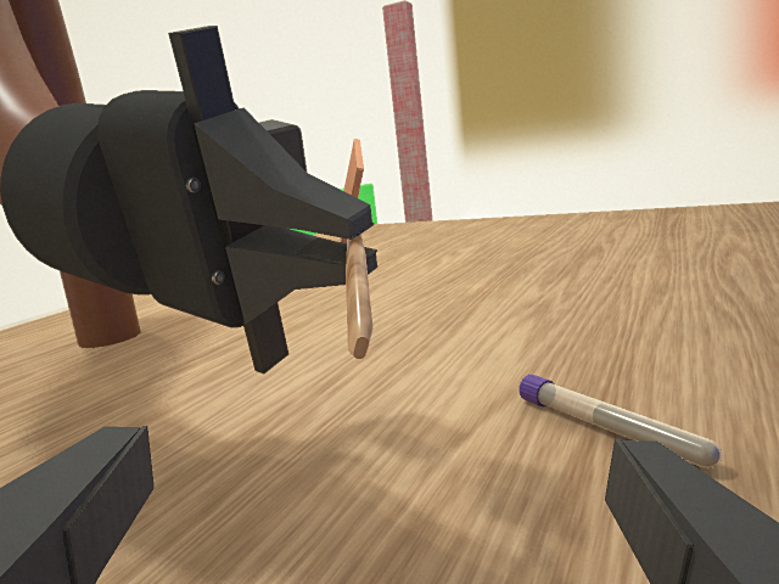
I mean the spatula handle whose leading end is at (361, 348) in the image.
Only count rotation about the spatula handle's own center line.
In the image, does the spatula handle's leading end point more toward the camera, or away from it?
Toward
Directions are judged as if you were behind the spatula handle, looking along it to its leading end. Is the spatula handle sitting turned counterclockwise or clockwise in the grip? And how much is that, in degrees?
18.4 degrees counterclockwise
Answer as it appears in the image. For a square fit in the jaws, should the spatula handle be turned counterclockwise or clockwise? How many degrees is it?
18.4 degrees counterclockwise
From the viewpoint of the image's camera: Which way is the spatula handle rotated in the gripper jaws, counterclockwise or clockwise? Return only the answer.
Clockwise
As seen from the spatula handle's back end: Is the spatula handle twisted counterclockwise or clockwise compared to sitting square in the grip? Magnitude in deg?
18.4 degrees counterclockwise
